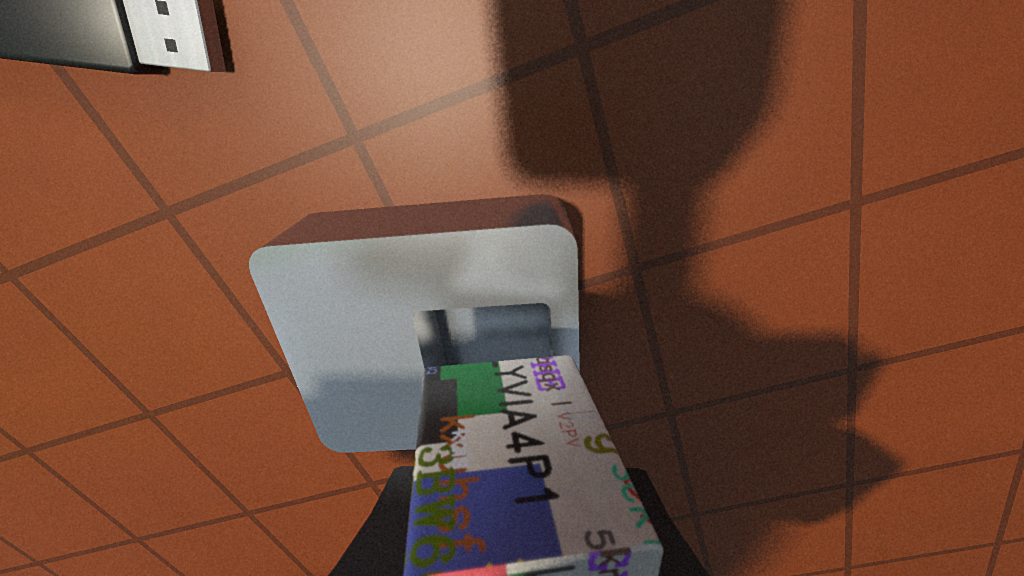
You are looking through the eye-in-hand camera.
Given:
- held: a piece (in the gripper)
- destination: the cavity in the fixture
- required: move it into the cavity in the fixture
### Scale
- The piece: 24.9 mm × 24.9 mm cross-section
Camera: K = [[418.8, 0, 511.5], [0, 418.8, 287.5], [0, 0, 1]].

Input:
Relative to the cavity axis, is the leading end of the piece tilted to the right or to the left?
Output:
left
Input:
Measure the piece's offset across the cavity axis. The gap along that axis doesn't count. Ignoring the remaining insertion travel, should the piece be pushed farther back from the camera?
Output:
No.
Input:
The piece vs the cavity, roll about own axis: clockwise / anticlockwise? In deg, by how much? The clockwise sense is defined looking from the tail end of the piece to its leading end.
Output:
clockwise, 5°
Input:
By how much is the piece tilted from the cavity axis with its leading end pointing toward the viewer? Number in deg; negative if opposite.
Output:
-4
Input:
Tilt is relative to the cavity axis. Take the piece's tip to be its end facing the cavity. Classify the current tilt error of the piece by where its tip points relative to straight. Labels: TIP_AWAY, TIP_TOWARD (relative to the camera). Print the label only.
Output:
TIP_AWAY
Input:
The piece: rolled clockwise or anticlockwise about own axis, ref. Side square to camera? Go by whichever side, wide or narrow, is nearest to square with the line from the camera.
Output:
clockwise
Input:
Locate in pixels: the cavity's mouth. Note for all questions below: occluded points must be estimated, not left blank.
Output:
[488, 363]
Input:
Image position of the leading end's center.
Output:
[501, 419]
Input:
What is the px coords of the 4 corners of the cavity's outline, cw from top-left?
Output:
[411, 311], [550, 302], [555, 408], [435, 414]
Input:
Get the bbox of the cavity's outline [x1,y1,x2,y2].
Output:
[411, 302, 555, 414]
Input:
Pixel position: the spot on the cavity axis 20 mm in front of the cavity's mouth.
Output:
[479, 443]
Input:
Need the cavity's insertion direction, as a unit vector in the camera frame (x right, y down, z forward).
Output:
[0.02, -0.46, 0.89]
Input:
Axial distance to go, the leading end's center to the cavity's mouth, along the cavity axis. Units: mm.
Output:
12 mm
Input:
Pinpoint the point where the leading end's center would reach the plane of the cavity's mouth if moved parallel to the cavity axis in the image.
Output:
[503, 375]
